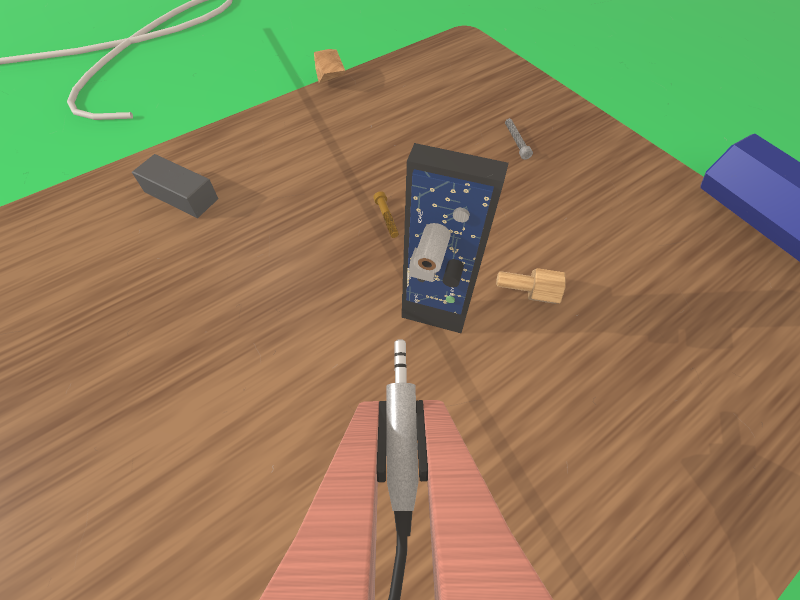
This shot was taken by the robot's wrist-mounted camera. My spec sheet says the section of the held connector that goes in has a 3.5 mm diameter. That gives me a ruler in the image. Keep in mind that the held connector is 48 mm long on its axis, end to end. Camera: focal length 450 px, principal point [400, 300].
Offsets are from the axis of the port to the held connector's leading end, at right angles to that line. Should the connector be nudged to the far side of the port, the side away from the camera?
Yes
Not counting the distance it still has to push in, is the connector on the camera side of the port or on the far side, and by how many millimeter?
On the camera side, 3 mm.
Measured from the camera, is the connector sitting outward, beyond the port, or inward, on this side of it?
Inward
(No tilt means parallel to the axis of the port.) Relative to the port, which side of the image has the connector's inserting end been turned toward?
Left
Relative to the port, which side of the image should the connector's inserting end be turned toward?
Right
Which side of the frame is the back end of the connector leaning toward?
Right
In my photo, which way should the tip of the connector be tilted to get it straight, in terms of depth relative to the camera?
Away from the camera
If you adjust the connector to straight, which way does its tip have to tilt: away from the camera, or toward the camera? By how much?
Away from the camera, 7 degrees
